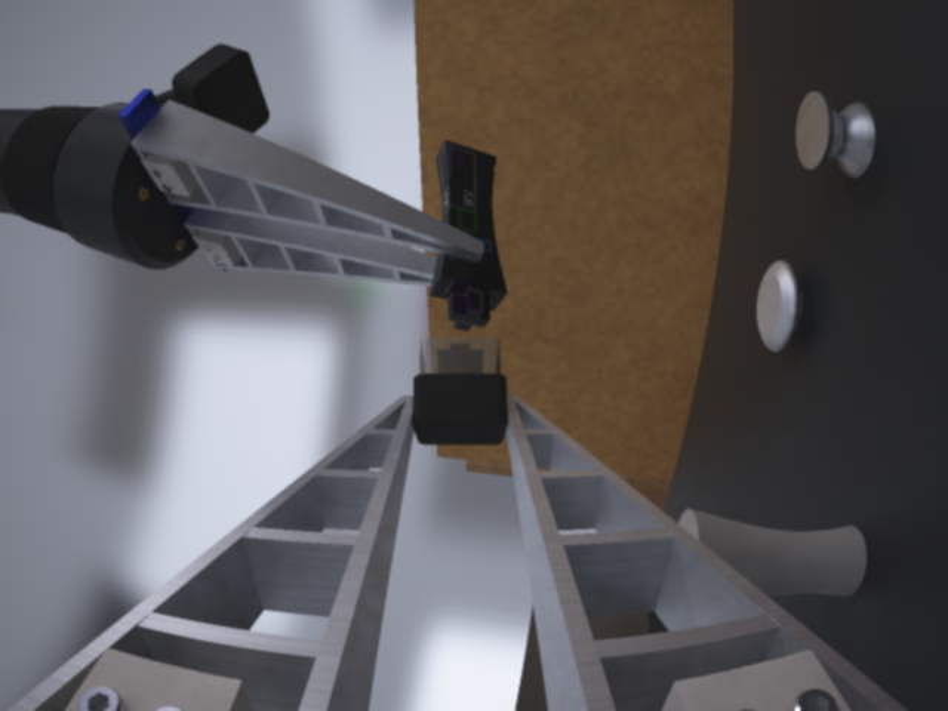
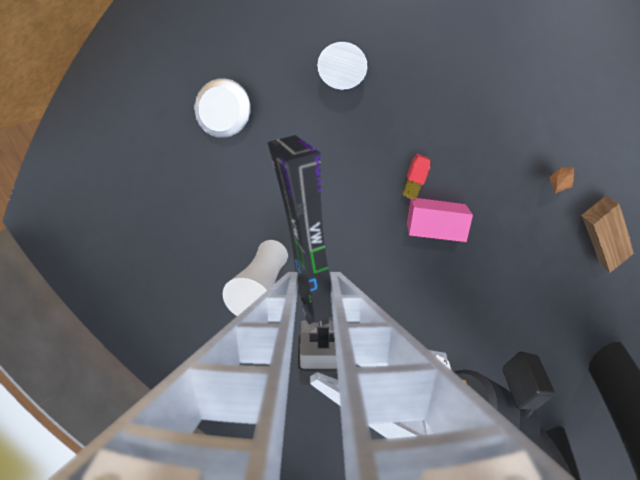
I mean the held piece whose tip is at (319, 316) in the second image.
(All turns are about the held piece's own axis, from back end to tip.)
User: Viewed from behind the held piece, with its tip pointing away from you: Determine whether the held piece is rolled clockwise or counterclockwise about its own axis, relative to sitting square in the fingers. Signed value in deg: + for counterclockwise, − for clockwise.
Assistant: 22.6

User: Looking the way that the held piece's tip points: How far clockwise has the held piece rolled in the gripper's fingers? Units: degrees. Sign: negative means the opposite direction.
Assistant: -22.6

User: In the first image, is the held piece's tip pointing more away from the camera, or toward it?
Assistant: Toward

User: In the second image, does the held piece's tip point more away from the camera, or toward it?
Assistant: Away
